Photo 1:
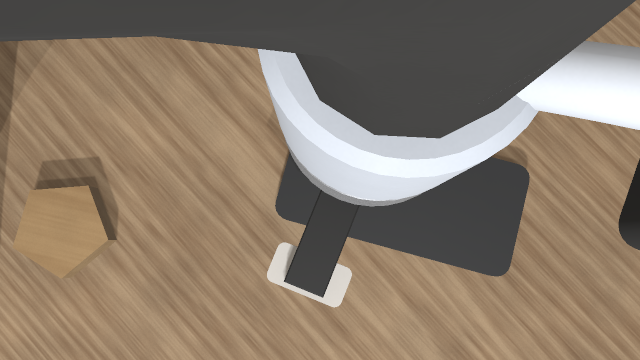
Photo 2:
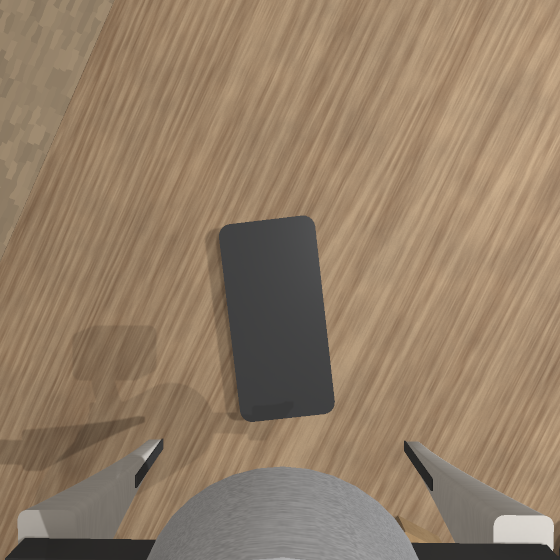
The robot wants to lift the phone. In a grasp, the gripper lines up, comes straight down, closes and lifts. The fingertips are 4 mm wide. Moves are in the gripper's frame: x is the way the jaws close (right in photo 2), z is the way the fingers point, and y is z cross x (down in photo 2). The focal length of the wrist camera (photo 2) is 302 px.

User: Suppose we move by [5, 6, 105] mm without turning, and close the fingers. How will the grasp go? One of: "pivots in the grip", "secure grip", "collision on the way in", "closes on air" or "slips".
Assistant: secure grip

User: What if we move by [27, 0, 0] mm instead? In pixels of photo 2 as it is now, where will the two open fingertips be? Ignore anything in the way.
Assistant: [231, 444] and [472, 446]

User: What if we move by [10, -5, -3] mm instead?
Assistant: [185, 436] and [433, 438]
